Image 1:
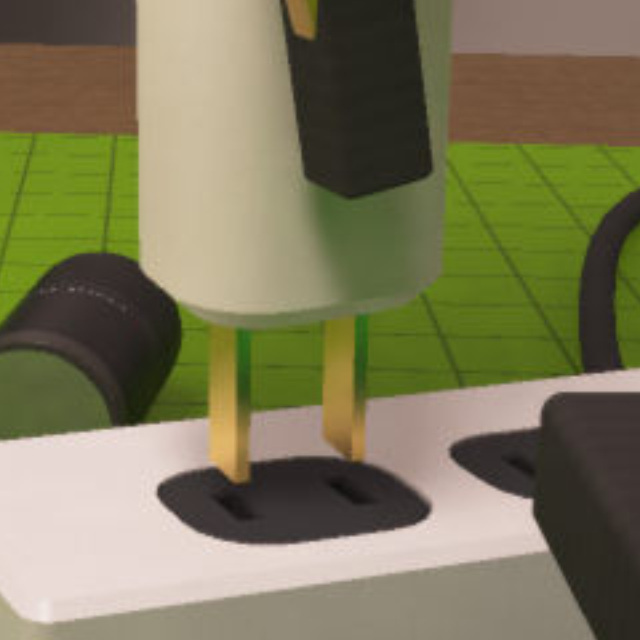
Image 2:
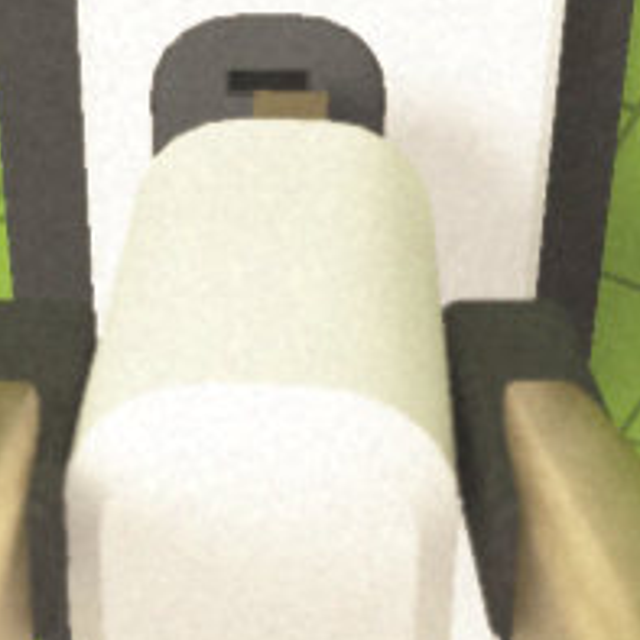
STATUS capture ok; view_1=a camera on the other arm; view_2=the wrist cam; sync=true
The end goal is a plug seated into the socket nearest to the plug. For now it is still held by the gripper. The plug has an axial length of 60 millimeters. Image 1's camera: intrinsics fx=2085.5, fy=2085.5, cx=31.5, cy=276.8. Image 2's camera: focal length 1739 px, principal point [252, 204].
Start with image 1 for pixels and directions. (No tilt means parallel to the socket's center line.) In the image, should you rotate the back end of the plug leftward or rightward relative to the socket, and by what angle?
Rightward, 2°

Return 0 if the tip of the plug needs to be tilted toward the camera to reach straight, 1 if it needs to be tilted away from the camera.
0

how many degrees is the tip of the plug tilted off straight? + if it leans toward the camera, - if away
-4°

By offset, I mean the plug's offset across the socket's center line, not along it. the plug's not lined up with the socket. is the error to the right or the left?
to the left

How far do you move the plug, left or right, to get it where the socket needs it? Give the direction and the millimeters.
1 mm right

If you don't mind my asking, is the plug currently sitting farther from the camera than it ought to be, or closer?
farther

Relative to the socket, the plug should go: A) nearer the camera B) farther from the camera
A

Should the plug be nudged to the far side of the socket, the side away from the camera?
No
